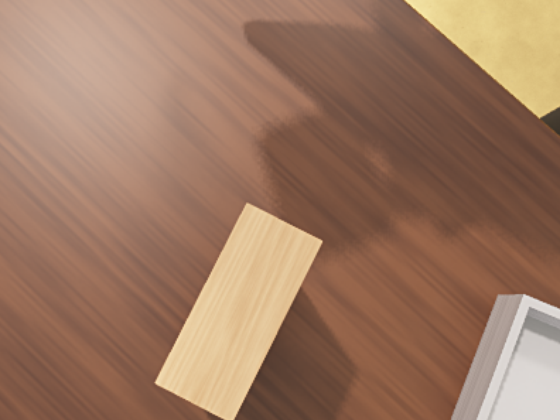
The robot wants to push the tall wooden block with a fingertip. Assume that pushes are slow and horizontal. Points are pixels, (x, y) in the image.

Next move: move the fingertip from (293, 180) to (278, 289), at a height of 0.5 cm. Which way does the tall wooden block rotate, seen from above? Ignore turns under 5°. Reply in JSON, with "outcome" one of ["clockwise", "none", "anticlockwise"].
{"outcome": "clockwise"}
